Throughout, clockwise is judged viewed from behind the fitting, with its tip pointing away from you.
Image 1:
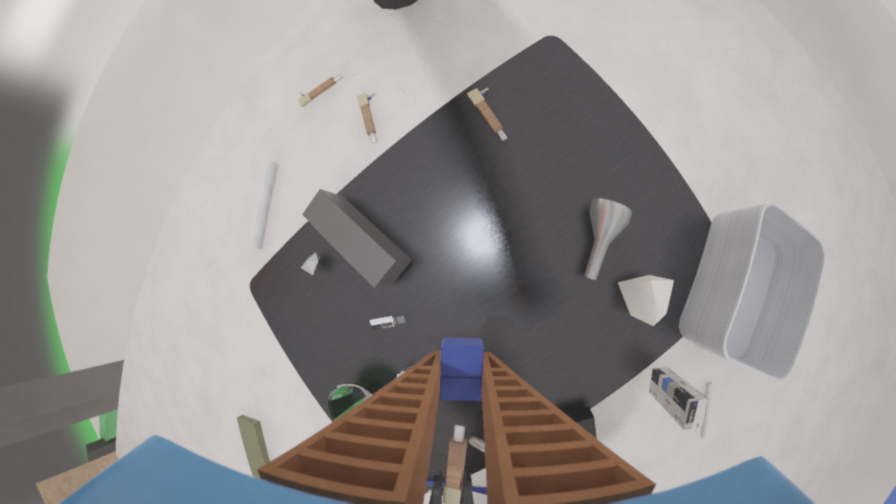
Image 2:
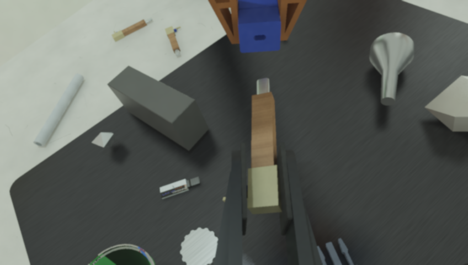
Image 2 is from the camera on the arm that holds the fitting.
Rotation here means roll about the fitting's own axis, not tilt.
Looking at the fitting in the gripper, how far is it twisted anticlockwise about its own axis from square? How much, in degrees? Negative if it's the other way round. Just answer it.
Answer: 19
